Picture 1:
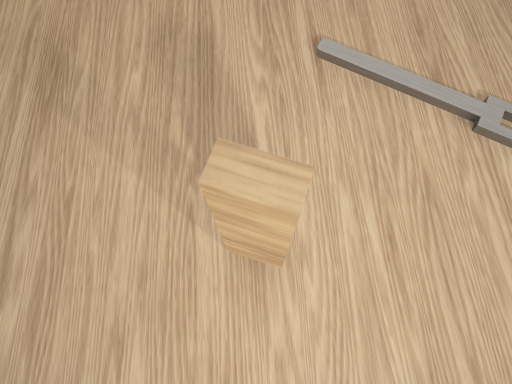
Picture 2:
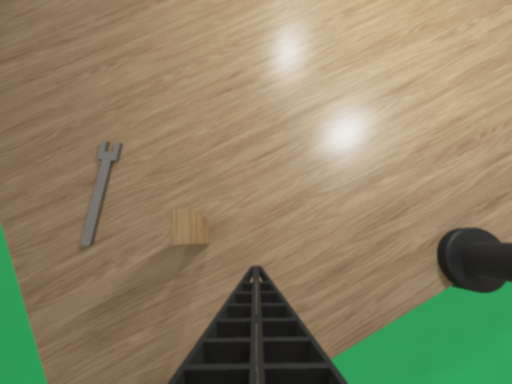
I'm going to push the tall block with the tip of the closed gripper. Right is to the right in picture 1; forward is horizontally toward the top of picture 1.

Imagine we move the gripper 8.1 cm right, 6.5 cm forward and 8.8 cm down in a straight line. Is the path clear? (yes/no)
no
